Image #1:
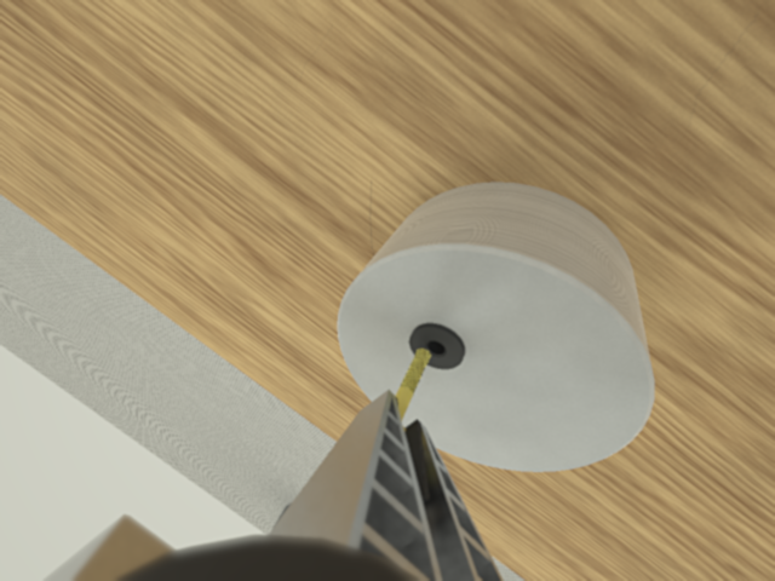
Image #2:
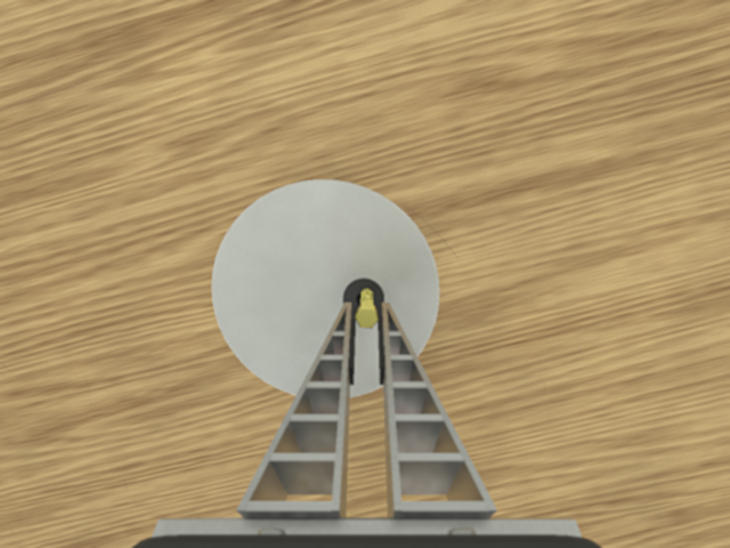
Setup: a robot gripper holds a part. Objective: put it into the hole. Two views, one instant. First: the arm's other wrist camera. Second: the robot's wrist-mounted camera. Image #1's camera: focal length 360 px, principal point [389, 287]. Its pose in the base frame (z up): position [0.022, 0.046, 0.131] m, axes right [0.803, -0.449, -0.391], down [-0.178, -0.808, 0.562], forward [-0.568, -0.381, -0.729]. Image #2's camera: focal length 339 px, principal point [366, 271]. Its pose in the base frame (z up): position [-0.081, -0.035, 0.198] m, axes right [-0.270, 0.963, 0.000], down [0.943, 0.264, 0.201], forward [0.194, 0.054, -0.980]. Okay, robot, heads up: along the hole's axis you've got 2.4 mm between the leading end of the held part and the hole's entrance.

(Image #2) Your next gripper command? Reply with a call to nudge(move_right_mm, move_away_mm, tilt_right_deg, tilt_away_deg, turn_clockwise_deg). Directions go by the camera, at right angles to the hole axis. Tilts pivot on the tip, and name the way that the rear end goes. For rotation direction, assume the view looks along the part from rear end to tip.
nudge(-1.4, 3.3, 0, 0, 0)
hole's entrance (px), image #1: [435, 349]
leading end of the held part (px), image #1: [423, 353]
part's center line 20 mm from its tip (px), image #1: [402, 400]
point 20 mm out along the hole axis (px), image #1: [415, 395]
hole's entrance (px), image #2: [363, 299]
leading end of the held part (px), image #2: [366, 294]
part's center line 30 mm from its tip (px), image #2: [366, 316]
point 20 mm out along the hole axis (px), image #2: [363, 313]
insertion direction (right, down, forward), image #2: [0.00, -0.20, 0.98]
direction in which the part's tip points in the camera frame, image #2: [0.00, -0.20, 0.98]
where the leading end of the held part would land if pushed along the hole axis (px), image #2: [366, 292]
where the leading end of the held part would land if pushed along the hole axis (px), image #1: [425, 348]
